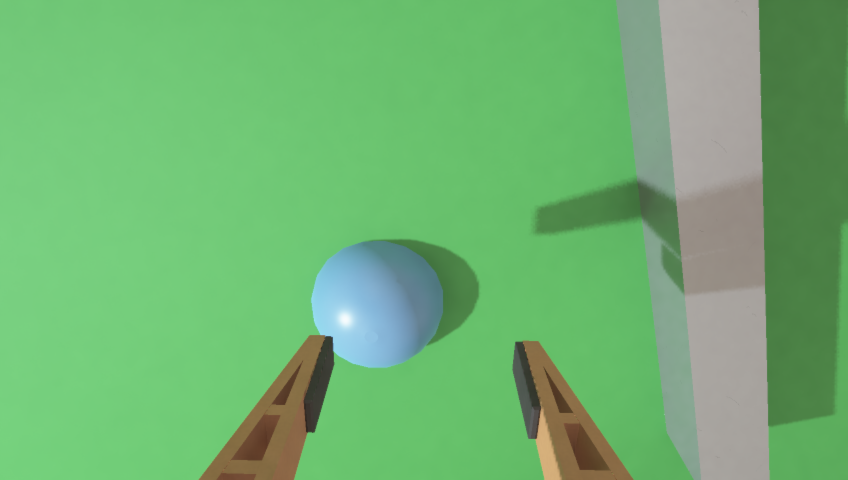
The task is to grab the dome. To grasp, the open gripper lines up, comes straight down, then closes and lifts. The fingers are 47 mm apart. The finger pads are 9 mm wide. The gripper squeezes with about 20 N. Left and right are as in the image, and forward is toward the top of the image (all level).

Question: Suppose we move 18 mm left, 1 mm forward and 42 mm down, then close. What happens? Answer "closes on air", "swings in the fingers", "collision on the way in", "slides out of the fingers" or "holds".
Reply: slides out of the fingers

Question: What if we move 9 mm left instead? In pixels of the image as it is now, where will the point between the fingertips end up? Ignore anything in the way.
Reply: [389, 352]

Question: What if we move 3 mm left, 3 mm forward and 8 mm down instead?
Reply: [413, 324]

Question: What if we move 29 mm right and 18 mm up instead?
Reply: [546, 397]

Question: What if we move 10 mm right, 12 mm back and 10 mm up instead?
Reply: [463, 416]

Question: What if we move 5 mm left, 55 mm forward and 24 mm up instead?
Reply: [393, 171]
